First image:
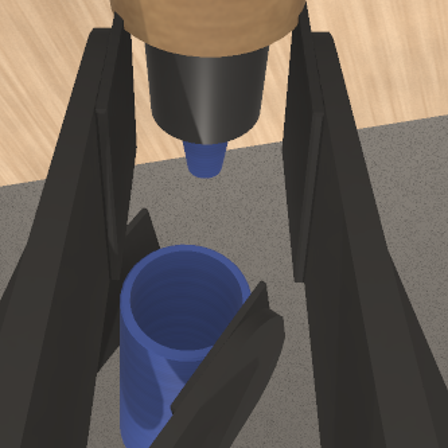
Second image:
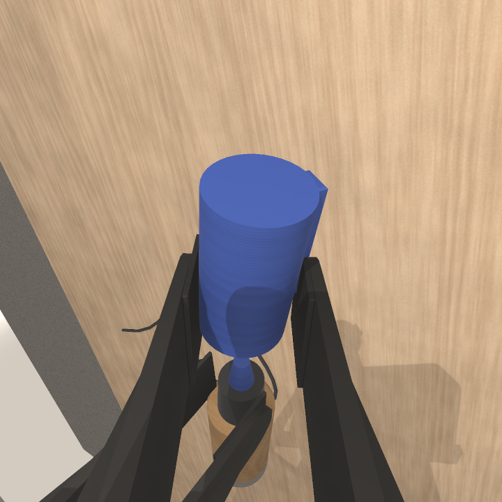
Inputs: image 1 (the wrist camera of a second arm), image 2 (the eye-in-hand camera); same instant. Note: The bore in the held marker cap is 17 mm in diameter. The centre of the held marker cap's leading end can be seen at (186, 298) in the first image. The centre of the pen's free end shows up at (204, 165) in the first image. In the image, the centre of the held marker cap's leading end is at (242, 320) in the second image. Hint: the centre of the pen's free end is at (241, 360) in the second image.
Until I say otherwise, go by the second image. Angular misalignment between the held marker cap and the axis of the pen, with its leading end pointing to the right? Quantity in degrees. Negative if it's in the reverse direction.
-4

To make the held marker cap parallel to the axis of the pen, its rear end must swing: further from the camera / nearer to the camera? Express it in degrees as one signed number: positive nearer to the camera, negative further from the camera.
0

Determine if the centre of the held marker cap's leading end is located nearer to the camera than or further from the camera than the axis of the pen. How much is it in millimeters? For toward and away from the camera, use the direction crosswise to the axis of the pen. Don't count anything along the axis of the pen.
3.8 mm nearer

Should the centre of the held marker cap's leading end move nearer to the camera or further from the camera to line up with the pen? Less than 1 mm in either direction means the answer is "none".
Further
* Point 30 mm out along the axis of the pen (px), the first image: (202, 301)
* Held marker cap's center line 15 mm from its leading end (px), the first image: (181, 351)
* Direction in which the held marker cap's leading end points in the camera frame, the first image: [0.08, -0.78, -0.62]
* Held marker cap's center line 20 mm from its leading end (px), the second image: (249, 261)
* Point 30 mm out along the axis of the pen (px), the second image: (242, 293)
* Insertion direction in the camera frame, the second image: [-0.02, 0.70, 0.71]
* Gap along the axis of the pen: 25.0 mm
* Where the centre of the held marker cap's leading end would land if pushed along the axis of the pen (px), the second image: (241, 373)
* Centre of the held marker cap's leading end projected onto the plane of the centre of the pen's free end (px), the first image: (186, 181)

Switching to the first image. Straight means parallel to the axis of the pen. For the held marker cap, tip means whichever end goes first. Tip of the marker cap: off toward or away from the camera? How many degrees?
Toward, 3°

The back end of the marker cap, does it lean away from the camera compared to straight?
Yes
